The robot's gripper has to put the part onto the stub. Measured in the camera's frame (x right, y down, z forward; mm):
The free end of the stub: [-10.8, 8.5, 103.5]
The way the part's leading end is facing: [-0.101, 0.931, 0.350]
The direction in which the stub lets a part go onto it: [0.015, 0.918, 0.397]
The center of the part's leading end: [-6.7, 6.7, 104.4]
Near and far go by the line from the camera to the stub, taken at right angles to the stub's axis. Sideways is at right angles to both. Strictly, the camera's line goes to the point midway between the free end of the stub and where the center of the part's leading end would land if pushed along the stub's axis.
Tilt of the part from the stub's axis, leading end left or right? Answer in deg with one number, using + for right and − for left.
-7
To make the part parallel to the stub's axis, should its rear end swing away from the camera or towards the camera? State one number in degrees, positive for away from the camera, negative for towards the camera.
-2
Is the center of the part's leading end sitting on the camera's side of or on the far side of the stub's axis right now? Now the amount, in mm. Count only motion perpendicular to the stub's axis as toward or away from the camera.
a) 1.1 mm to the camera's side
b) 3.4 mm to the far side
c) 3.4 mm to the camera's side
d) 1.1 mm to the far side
d
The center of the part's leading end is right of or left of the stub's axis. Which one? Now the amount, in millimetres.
Right, 4.2 mm
